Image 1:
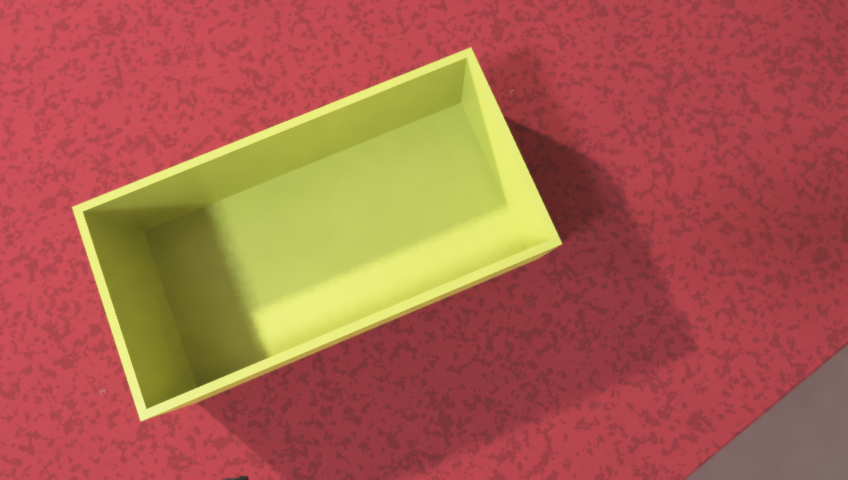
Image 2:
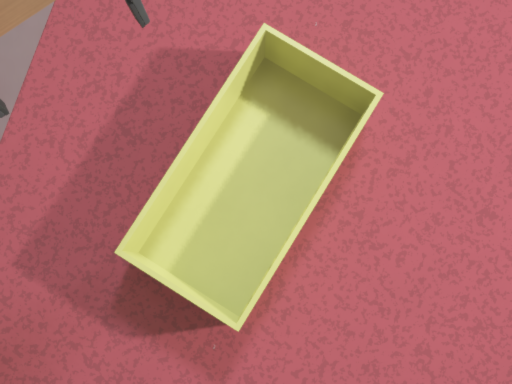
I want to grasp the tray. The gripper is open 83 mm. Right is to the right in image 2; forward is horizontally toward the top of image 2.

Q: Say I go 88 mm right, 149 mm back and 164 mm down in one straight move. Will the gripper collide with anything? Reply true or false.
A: true
